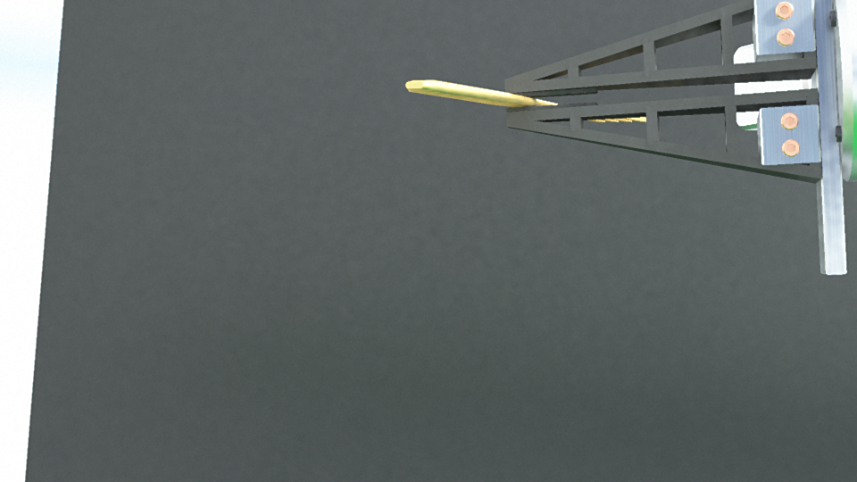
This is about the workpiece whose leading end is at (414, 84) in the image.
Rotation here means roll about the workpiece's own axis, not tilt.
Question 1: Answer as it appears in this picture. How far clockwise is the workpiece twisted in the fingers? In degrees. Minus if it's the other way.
4.5
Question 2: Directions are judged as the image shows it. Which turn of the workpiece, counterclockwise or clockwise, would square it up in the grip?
counterclockwise
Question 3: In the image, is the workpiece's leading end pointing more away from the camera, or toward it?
toward
